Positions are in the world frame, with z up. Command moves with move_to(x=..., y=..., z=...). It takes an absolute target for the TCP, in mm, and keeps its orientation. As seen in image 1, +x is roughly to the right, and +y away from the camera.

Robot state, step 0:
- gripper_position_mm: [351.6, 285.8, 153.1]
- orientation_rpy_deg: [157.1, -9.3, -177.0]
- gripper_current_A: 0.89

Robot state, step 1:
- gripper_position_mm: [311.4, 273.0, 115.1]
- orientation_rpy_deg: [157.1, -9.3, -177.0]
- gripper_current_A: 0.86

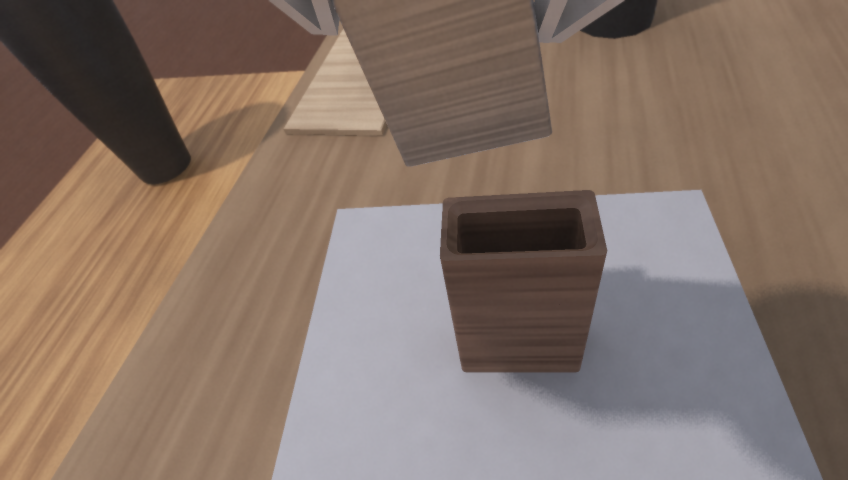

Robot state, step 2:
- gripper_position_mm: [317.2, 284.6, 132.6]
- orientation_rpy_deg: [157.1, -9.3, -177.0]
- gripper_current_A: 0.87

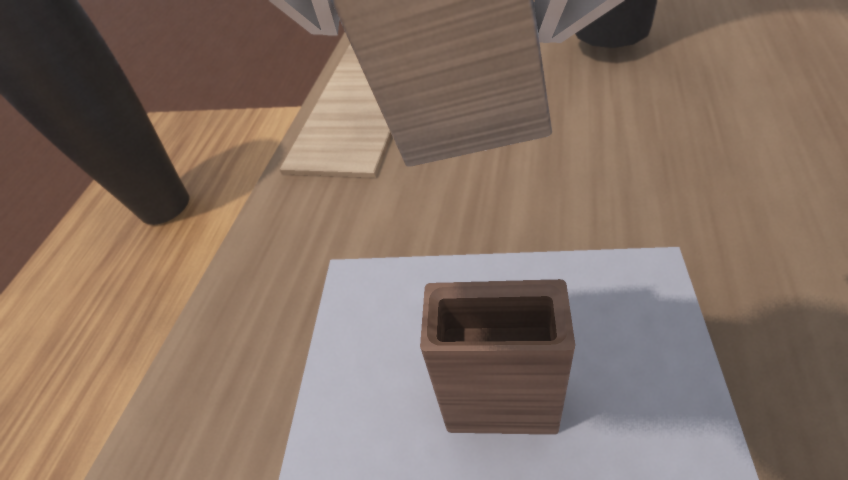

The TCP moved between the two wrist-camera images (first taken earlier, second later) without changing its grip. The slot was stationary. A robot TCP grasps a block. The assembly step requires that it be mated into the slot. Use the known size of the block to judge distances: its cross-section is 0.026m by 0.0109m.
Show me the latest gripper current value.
0.87 A
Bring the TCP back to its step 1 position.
move_to(x=311.4, y=273.0, z=115.1)
